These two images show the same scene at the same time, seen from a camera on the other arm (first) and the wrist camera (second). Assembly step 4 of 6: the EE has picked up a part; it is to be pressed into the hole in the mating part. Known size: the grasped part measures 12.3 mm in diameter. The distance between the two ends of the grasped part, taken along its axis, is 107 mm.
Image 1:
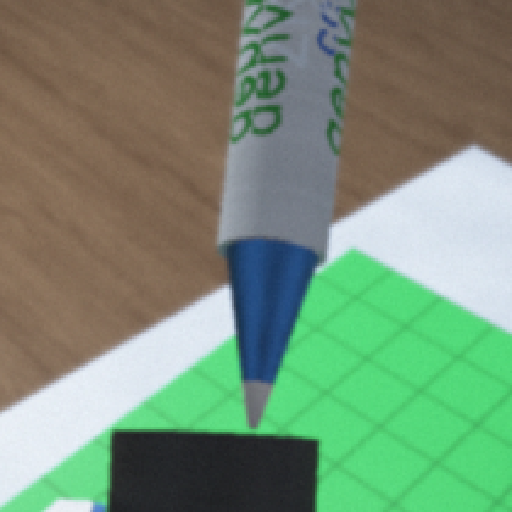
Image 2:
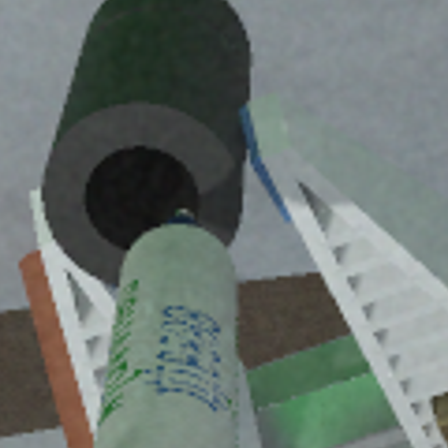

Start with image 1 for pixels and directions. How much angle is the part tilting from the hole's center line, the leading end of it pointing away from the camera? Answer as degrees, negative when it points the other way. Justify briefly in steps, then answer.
Leading end at [252, 428]
30 mm back along its center line: [282, 161]
If it were straight, that would be at [266, 152]
The difference has a component of 7.0 px further from the camera
At about 2.97 px/mm, that's 7.0 / 2.97 = 2.4 mm
Its rear end leans asin(2.4 / 30) = 5° that way, so its leading end points nearer to the camera
So: -5
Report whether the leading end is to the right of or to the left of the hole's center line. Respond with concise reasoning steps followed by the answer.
Leading end at [252, 428], hole at [215, 435]
Gap along the axis ≈ 0.9 mm
Pushed straight in, it lands at [252, 436]
Its miss has a component of 37.3 px to the right
Scale that way ≈ 8.93 px/mm
Offset = 37.3 / 8.93 = 4.2 mm
So: right
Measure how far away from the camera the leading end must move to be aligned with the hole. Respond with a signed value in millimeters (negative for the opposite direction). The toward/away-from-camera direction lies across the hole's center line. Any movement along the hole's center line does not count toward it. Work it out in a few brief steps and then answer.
Image 1: leading end at [252, 428], hole at [215, 435]
Image 2: leading end at [183, 213], hole at [141, 201]
Let g be the gap along the axis, d the offset away from image 1's camera, and s the offset to the right in image 1
s ≈ 4.2 mm
In image 1 it looks 1.0 mm out along the axis: 1.0 g - 0.04 d = 1.0
In image 2 it looks 0.5 mm out along the axis: 0.44 g - 0.75 d - 0.49 s = 0.5
Solving: g = 0.9 mm, d = -2.9 mm
So: 2.9
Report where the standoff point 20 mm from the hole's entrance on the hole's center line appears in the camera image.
[223, 257]
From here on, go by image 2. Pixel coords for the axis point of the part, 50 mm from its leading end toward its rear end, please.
[167, 415]
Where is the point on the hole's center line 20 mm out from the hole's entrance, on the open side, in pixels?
[127, 284]
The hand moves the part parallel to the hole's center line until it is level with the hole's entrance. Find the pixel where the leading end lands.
[184, 210]
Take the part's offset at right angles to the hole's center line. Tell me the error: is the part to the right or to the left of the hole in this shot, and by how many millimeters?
To the right, 5.1 millimeters
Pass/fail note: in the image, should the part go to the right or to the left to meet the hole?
To the left
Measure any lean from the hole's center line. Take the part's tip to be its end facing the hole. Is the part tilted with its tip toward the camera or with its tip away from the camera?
It's tilted 6° with its tip away from the camera.
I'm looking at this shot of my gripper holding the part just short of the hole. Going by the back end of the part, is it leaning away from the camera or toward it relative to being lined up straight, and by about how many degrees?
Toward the camera, 6°
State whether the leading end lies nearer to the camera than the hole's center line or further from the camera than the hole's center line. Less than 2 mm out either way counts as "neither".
neither
